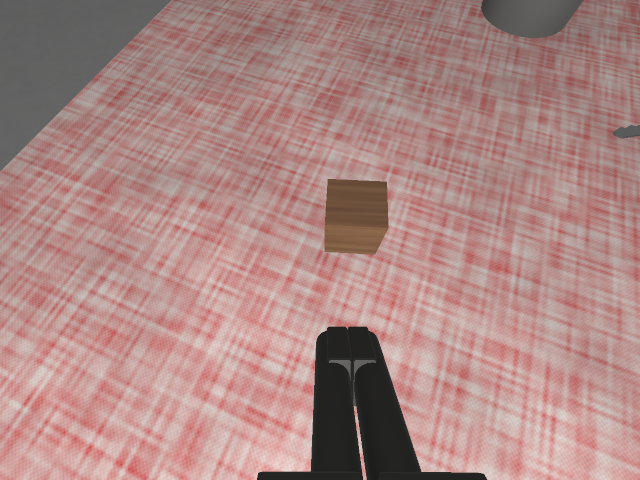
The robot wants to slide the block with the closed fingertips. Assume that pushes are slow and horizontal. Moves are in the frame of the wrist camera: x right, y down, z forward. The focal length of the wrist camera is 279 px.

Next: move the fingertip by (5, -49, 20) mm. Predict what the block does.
It slides along with almost no turn.

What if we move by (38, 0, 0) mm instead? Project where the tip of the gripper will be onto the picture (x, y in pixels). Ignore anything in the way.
(434, 347)
